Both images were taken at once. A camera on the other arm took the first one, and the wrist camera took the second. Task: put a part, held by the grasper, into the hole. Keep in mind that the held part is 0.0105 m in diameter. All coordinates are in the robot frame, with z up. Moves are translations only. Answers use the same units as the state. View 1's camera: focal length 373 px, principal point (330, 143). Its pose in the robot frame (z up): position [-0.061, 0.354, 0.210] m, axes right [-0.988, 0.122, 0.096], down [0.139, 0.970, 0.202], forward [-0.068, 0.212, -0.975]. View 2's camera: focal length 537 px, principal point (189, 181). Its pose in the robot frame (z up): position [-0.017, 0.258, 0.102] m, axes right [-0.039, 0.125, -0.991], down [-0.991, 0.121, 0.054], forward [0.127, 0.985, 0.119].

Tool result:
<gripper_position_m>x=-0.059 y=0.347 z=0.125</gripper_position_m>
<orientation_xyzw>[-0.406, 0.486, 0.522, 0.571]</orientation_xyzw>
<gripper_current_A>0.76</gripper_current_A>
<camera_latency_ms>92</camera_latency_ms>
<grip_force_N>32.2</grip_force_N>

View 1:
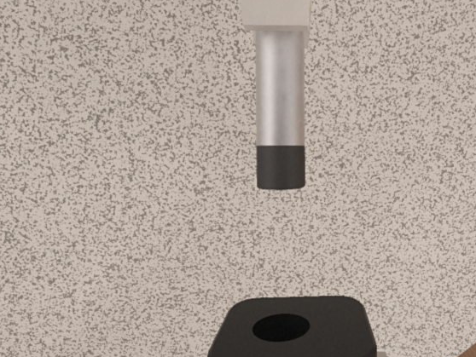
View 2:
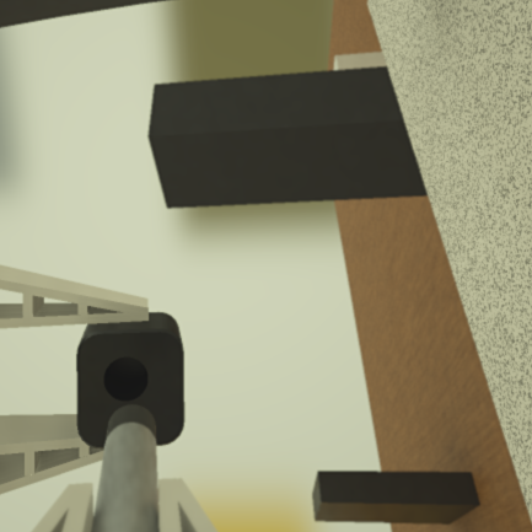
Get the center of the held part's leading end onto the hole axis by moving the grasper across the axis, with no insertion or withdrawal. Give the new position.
x=-0.059 y=0.347 z=0.127
